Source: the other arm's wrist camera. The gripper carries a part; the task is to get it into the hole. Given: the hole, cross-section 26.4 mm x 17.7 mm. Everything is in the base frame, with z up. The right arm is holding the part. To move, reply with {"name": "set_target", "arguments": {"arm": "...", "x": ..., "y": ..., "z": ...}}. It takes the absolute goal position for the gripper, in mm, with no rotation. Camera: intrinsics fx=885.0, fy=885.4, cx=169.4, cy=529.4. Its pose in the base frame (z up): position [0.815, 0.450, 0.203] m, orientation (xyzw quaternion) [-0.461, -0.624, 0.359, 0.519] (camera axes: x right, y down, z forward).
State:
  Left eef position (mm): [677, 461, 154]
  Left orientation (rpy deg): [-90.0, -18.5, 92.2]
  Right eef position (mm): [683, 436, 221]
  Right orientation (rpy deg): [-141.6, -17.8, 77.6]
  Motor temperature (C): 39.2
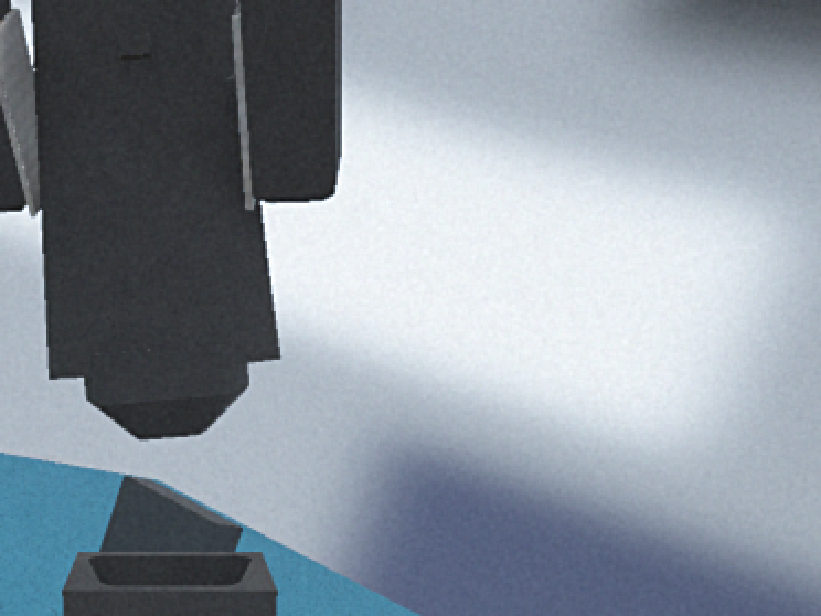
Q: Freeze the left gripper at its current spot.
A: {"name": "set_target", "arguments": {"arm": "left", "x": 677, "y": 461, "z": 154}}
